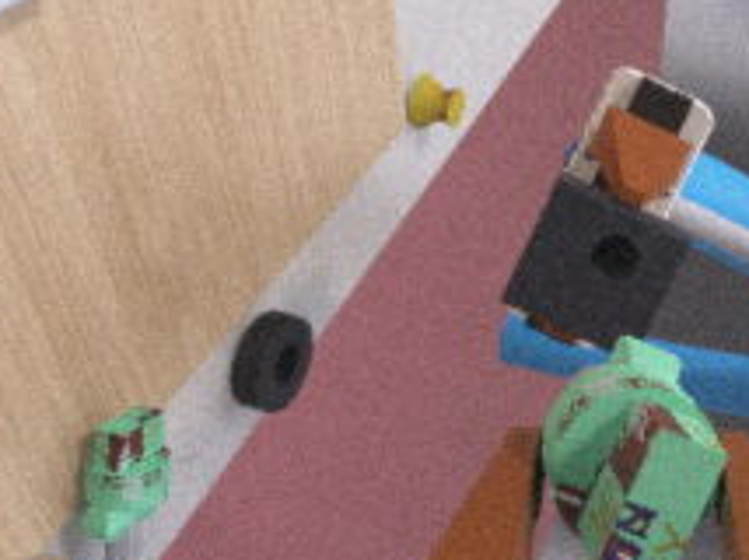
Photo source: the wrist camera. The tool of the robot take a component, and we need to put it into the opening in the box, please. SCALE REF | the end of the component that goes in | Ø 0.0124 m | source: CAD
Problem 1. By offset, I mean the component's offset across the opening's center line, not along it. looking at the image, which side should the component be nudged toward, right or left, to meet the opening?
right

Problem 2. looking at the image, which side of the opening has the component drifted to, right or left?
left

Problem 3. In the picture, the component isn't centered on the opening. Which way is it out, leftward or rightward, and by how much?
Leftward, 2.6 mm

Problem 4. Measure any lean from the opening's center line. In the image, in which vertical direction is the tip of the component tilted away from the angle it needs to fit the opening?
Down

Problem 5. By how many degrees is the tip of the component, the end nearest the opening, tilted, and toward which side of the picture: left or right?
12° to the left

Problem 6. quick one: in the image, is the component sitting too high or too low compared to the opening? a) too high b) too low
b
